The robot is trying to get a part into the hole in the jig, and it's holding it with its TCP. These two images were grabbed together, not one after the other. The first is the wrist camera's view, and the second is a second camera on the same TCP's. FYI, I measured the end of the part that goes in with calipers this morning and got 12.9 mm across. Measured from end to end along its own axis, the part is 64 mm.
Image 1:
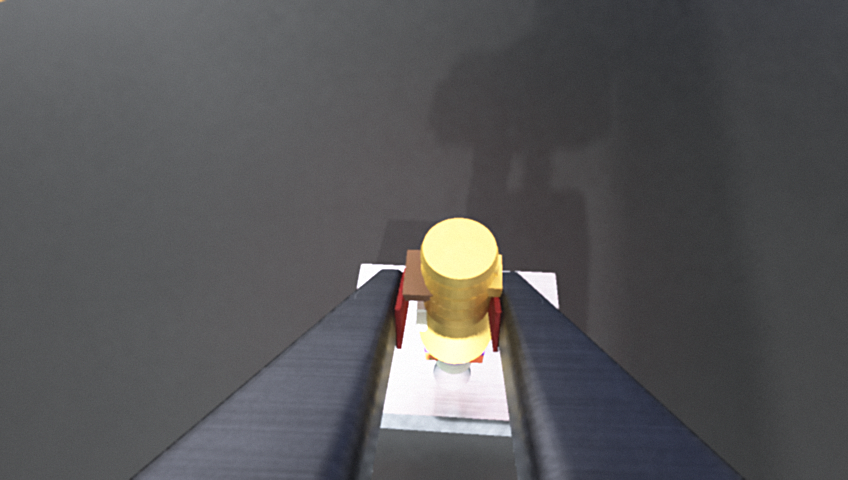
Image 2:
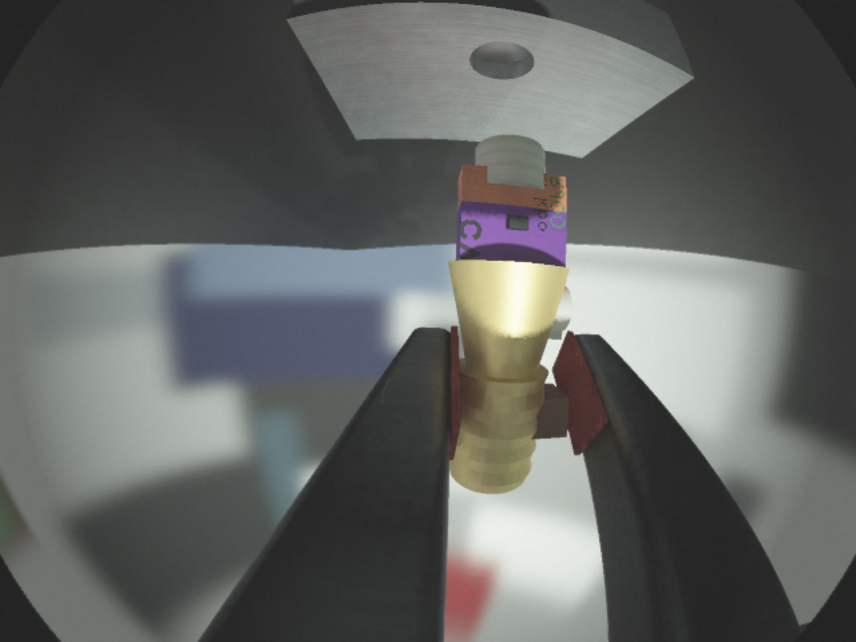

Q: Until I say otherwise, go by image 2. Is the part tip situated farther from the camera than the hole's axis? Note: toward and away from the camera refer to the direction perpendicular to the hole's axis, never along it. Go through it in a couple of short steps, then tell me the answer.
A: Image 2: tip at [510, 148], hole at [502, 61]
Image 1: tip at [453, 356], hole at [452, 371]
Let g be the gap along the axis, d the offset away from image 2's camera, and s the offset to the right in image 2
s ≈ 0.7 mm
In image 2 it looks 16.8 mm out along the axis: 0.76 g + 0.66 d = 16.8
In image 1 it looks 4.9 mm out along the axis: 0.34 g + 0.91 d - 0.24 s = 4.9
Solving: g = 25.6 mm, d = -4.0 mm
Final answer: No
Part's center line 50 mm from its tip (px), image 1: [457, 279]
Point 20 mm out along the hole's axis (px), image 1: [452, 351]
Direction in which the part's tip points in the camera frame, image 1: [0.02, 0.58, 0.81]
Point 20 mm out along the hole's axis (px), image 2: [506, 132]
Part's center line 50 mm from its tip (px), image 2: [496, 412]
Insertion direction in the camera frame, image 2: [0.04, -0.99, -0.14]
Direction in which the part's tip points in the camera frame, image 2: [0.04, -0.99, -0.14]
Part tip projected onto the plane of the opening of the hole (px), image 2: [504, 50]
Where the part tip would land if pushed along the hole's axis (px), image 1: [452, 381]
